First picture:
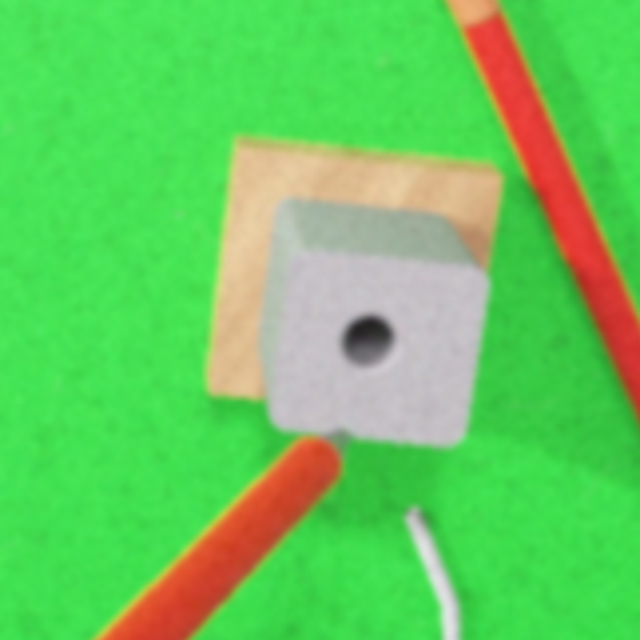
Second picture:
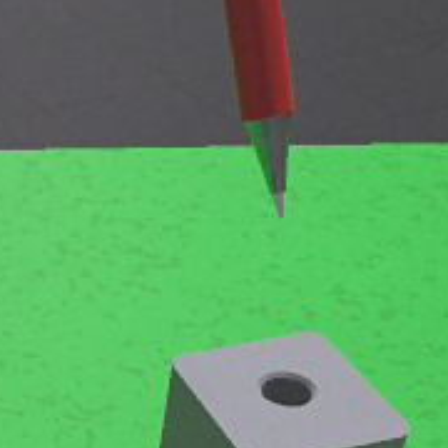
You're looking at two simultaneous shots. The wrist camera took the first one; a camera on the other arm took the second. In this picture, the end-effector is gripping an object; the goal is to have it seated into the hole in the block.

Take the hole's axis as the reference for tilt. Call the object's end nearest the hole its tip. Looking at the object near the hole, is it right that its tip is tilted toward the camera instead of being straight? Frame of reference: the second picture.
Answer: Yes

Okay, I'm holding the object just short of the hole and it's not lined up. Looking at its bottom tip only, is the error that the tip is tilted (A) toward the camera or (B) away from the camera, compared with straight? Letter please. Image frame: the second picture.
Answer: A

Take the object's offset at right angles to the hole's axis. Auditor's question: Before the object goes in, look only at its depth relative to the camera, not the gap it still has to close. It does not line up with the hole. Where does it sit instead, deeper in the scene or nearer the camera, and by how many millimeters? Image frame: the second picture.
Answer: Deeper in the scene, 1.7 mm

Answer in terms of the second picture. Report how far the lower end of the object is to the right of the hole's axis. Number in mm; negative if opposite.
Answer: -7.0

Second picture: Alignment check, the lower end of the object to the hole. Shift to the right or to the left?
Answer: Right

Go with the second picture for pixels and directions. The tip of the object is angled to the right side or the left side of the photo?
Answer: It is angled to the right side.
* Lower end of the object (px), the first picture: [352, 425]
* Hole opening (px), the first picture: [370, 343]
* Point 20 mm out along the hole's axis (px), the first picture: [383, 378]
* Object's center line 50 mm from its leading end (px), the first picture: [223, 559]
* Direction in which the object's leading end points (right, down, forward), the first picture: [0.41, -0.33, 0.85]
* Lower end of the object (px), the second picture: [281, 217]
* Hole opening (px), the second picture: [287, 388]
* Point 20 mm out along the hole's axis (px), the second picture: [310, 289]
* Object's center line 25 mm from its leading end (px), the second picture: [259, 55]
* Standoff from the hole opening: 30.9 mm
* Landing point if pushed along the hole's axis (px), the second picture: [249, 376]
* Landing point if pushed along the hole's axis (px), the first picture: [334, 367]
